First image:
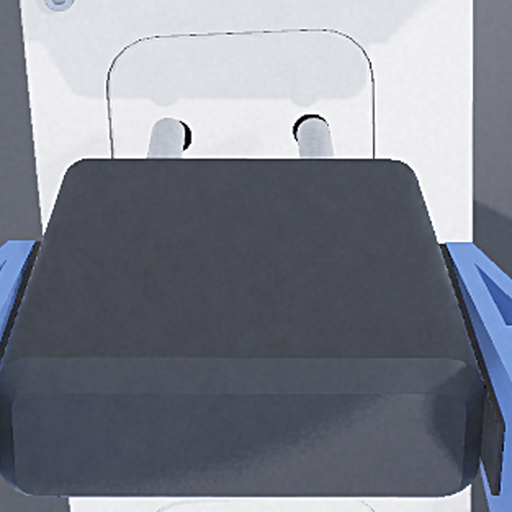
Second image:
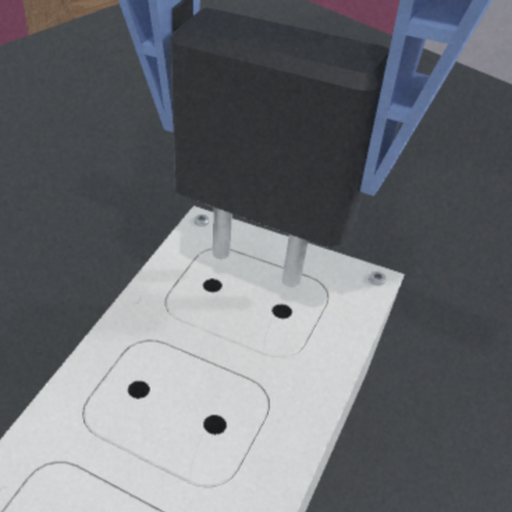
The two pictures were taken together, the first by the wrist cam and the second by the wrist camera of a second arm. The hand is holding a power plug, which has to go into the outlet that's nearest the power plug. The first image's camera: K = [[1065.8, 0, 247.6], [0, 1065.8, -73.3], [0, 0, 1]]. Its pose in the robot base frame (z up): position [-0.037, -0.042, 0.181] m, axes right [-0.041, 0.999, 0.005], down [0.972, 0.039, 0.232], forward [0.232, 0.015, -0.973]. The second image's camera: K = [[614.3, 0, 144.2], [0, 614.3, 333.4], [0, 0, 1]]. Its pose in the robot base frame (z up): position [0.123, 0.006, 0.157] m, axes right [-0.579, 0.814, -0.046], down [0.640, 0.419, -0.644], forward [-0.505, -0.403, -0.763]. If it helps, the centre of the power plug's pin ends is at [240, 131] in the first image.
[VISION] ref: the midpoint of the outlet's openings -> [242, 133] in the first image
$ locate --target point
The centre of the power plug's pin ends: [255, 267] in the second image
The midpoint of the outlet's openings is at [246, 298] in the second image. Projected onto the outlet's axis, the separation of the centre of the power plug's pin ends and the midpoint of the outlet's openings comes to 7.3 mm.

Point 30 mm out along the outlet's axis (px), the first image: [242, 247]
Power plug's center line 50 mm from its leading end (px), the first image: [239, 390]
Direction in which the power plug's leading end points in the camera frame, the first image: [0.00, -0.26, 0.97]
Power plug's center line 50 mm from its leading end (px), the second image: [276, 73]
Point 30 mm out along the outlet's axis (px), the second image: [257, 201]
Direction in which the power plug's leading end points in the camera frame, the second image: [0.06, 0.63, 0.78]
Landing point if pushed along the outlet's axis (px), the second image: [252, 288]
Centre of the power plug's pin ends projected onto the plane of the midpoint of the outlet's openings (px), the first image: [241, 109]
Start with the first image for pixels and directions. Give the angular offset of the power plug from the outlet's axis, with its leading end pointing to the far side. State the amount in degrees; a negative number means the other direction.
-1.6
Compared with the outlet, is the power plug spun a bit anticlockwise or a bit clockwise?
clockwise
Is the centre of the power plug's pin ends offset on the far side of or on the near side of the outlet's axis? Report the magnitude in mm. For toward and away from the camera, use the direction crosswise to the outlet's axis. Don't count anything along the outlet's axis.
Near side, 3.6 mm
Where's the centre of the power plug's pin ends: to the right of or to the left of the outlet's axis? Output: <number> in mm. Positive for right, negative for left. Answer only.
-0.2
